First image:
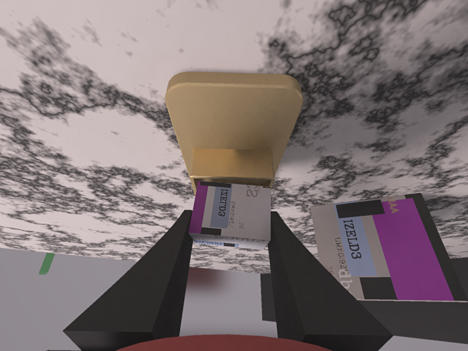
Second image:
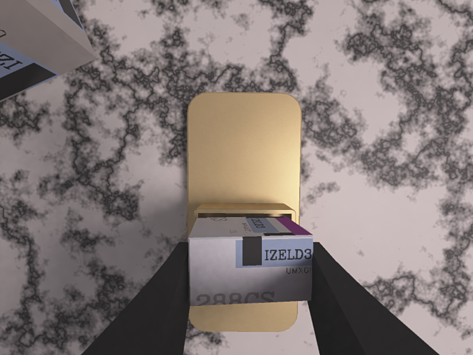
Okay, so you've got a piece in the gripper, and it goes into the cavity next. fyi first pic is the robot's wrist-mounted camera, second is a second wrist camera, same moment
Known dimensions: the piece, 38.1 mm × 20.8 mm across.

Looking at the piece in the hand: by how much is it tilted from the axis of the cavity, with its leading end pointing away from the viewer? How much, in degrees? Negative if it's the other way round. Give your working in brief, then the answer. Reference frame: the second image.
If it were straight, the piece would be seen about 18° from end-on
It's seen about 19° from end-on
Its tail end leans 19 - 18 = 1° away from the viewer, so its leading end points toward the viewer
=> -1
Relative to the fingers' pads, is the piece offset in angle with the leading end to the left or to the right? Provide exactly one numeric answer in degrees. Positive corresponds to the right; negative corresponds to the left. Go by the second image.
-4
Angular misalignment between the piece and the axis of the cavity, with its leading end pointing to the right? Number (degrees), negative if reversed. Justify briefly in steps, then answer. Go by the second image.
Leading end at (242, 240)
20 mm back along its center line: (248, 259)
If it were straight, that would be at (244, 259)
The difference has a component of 4.4 px to the right
At about 2.94 px/mm, that's 4.4 / 2.94 = 1.5 mm
Its tail end leans asin(1.5 / 20) = 4° that way, so its leading end points to the left
=> -4
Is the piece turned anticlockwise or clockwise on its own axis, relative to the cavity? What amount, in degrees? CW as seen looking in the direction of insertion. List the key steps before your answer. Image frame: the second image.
Across its leading end, its midline runs from (198, 241) to (284, 239)
Matched to the cavity, that would run from (198, 241) to (284, 240)
So it's rolled about 0°
=> 0°
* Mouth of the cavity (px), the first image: (231, 188)
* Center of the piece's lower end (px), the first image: (234, 191)
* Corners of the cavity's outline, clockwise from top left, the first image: (193, 178), (271, 180), (264, 197), (198, 196)
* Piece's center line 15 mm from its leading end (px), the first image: (231, 217)
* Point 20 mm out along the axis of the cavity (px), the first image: (231, 223)
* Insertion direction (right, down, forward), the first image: [0.01, -0.88, 0.47]
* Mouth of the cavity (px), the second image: (244, 240)
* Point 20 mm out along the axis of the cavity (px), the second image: (247, 258)
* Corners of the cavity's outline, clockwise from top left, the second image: (198, 212), (291, 213), (290, 266), (198, 266)
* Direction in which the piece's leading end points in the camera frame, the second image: [-0.08, -0.05, 1.00]
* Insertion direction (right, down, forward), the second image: [0.00, -0.04, 1.00]
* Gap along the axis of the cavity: 1.6 mm
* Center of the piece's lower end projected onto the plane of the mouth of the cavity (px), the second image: (242, 239)
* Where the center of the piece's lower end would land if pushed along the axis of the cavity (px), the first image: (234, 189)
